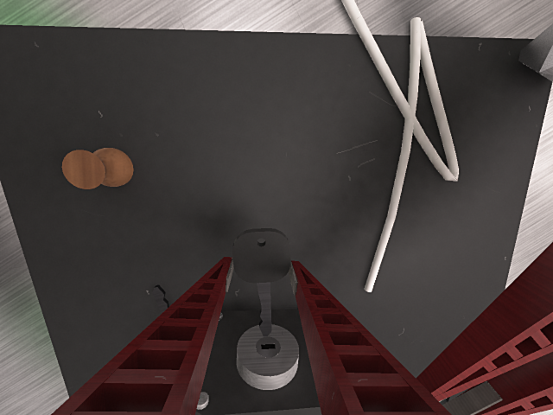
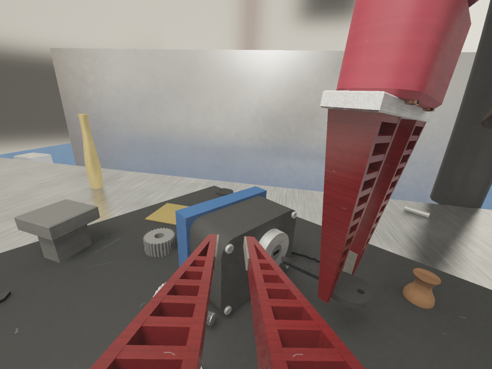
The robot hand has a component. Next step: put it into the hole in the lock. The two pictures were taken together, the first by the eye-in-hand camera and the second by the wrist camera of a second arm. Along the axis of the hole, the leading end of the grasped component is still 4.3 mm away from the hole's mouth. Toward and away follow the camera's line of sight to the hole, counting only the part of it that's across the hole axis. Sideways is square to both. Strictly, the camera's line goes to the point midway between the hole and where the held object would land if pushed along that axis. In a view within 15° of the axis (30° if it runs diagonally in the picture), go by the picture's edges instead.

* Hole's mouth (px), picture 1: (268, 346)
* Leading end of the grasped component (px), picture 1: (265, 334)
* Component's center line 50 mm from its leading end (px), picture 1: (261, 246)
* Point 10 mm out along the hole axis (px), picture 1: (269, 329)
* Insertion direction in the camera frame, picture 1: [-0.07, 0.97, 0.22]
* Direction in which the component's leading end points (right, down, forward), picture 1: [0.02, 0.95, 0.30]
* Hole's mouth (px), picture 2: (276, 252)
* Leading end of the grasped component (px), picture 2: (281, 258)
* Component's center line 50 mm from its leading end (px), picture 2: (355, 291)
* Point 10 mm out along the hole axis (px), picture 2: (287, 259)
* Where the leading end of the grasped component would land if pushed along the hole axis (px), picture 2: (277, 255)
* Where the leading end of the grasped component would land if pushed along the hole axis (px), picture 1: (264, 341)
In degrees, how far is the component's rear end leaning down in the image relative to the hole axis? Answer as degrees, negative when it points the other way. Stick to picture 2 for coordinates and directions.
-7
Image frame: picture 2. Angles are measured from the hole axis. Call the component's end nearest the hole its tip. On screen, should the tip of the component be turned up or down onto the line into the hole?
up
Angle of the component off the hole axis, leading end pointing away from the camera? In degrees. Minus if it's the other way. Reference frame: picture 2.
-1
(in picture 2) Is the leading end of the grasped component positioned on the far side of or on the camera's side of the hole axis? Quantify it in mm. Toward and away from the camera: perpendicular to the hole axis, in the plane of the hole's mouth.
Far side, 3.2 mm
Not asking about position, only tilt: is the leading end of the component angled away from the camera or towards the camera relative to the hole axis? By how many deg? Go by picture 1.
Away, 5°
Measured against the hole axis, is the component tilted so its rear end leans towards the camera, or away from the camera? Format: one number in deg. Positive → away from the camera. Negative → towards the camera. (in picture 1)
-5
